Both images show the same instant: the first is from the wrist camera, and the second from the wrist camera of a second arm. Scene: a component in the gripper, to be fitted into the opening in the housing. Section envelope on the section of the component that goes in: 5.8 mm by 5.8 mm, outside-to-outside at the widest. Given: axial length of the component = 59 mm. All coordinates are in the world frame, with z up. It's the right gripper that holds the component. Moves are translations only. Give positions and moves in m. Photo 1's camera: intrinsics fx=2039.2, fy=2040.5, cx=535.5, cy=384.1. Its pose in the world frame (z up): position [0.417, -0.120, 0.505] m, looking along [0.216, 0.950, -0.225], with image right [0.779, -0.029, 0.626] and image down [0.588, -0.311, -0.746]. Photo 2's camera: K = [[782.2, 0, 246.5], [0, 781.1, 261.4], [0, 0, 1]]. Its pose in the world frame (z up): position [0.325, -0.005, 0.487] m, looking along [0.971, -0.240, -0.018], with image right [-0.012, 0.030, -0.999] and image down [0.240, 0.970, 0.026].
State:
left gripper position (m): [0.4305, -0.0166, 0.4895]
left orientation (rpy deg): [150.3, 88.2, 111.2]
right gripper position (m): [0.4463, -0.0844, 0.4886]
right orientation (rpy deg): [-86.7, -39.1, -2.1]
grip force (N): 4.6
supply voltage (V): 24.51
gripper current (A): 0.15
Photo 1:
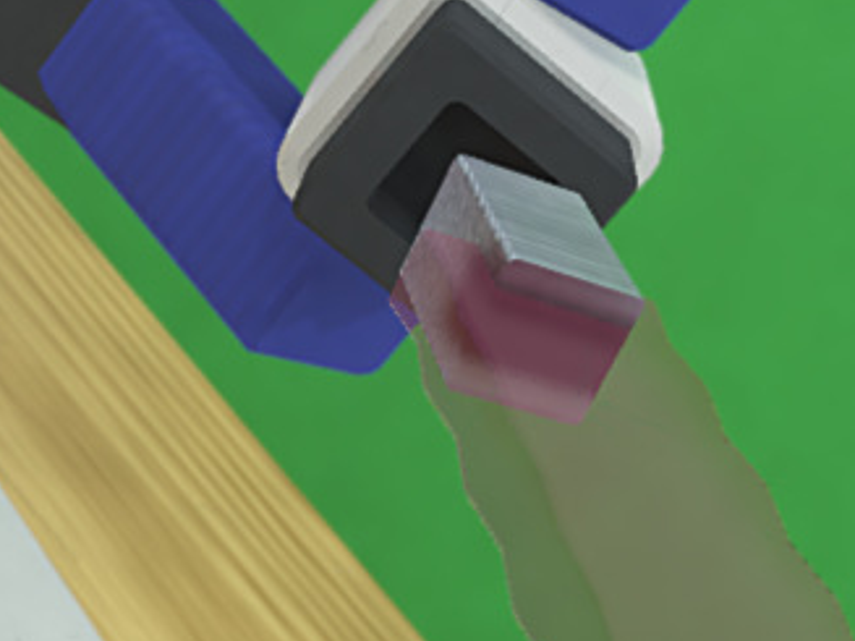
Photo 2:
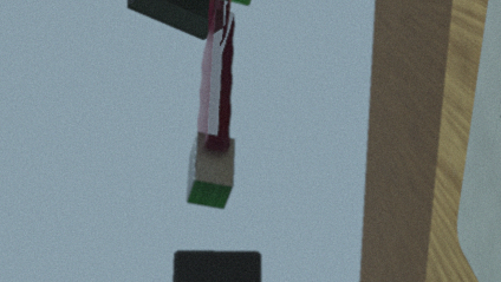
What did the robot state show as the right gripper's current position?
[0.4463, -0.0844, 0.4886]
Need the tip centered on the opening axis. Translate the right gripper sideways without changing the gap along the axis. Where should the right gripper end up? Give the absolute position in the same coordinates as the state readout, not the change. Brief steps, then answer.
Now at [0.4463, -0.0844, 0.4886]
Move by [-0.0004, 0.0001, -0.0016]
x: 0.4463 - 0.0004 = 0.4459
y: -0.0844 + 0.0001 = -0.0843
z: 0.4886 - 0.0016 = 0.4870
Final answer: [0.4459, -0.0843, 0.4870]
